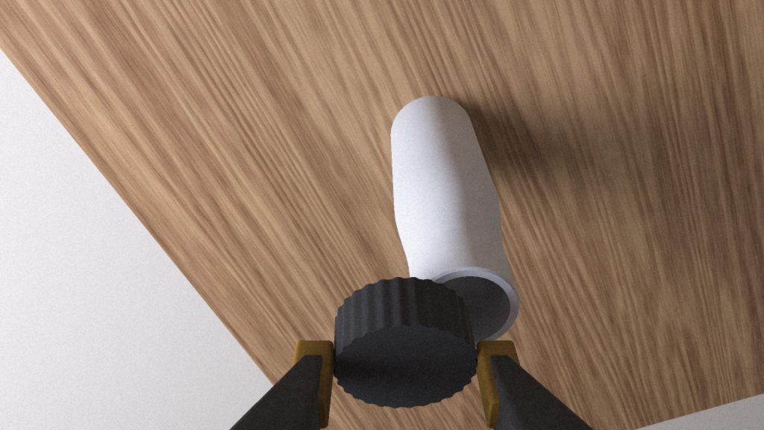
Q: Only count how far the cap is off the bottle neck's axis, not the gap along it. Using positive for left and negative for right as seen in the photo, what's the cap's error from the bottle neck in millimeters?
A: +18 mm
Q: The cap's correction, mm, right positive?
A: 18 mm
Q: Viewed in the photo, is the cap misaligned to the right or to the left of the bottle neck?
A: Left
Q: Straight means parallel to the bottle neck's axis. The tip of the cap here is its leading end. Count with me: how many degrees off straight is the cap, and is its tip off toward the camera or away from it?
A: 10 degrees, toward the camera.
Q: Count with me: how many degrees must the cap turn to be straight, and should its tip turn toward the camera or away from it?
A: 10 degrees, away from the camera.
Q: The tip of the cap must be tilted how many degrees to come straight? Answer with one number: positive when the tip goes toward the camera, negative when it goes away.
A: -10°
